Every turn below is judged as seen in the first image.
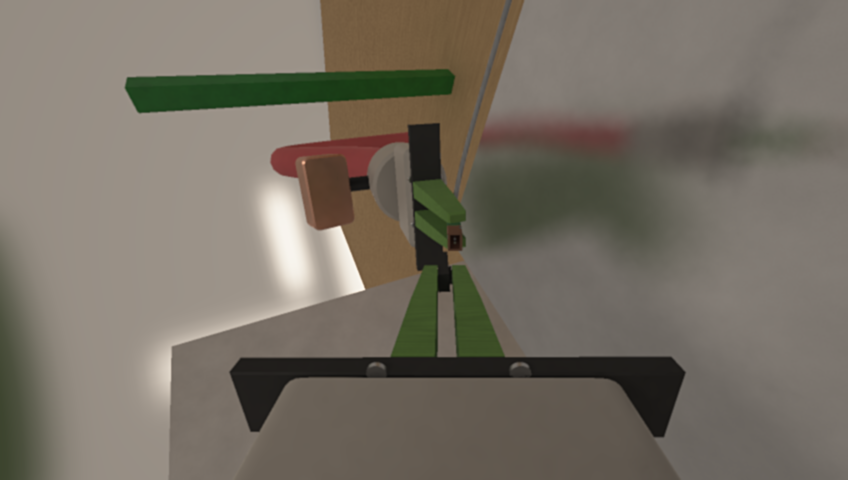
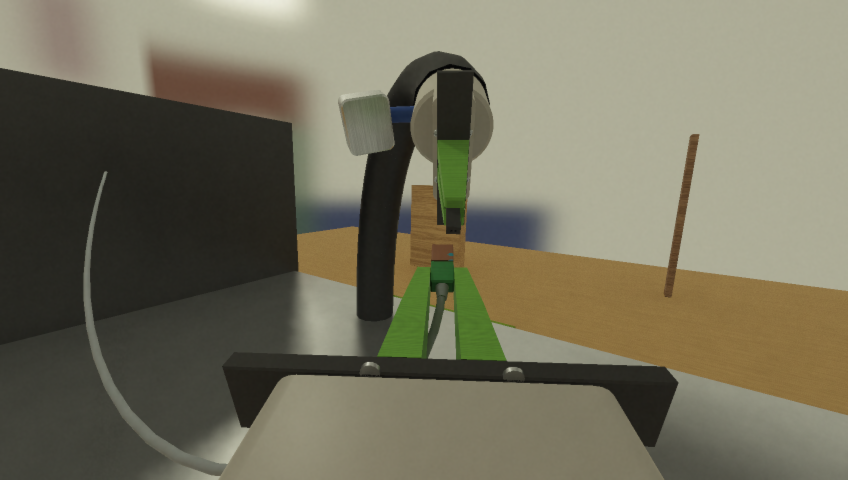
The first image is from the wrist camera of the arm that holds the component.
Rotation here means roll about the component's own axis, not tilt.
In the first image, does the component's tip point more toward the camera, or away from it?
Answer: away
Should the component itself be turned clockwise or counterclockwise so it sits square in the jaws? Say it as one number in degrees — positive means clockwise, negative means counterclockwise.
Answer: +2.6
